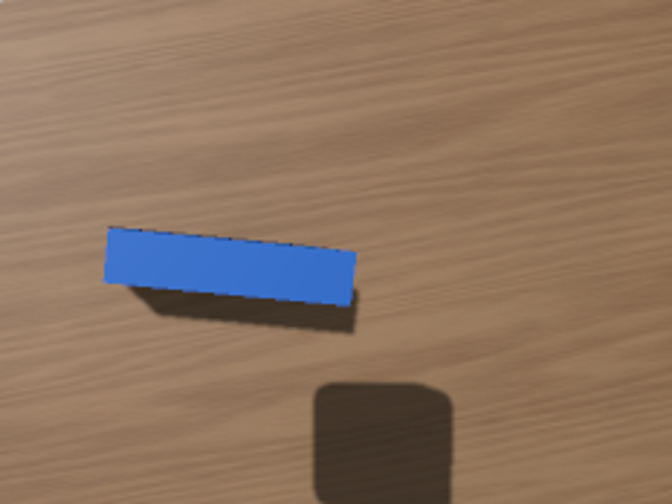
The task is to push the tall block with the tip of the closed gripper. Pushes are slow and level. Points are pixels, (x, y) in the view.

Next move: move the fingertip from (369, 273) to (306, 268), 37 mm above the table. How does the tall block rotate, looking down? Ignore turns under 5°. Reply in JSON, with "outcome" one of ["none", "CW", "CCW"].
{"outcome": "none"}
